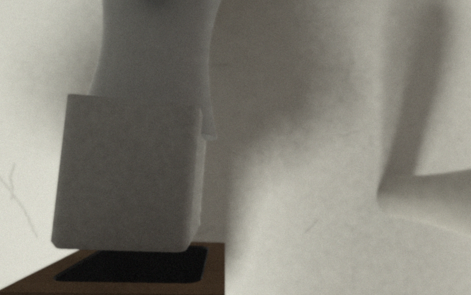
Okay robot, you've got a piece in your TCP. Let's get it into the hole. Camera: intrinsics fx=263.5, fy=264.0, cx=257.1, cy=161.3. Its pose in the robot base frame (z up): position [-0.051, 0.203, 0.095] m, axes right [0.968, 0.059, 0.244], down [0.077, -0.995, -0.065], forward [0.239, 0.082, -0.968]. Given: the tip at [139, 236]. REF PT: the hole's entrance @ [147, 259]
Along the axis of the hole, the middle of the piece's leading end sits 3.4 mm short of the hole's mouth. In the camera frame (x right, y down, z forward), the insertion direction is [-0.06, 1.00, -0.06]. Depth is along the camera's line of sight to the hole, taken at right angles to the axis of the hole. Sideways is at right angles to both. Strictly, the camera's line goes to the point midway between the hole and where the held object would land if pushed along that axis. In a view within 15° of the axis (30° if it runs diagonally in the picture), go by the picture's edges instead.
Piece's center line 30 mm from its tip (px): [156, 55]
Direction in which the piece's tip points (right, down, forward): [-0.06, 1.00, -0.07]
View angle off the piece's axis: 78°
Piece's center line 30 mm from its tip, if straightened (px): [156, 54]

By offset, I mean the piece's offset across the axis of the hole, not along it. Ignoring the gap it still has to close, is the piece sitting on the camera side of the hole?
No

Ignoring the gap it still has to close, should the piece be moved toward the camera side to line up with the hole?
Yes

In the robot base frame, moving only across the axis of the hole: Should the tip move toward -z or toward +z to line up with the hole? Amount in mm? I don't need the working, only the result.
+z, 0.6 mm

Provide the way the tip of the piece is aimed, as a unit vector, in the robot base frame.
[0.00, -1.00, -0.01]

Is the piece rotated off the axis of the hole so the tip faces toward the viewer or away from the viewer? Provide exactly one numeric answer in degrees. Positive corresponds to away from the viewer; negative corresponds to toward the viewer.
0

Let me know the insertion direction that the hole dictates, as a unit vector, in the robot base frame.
[0.00, -1.00, -0.02]

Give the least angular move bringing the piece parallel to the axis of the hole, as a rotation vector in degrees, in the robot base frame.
[0, 0, 0]

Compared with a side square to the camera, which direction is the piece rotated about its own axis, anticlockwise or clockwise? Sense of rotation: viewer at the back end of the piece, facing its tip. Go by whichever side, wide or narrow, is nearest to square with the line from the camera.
Clockwise
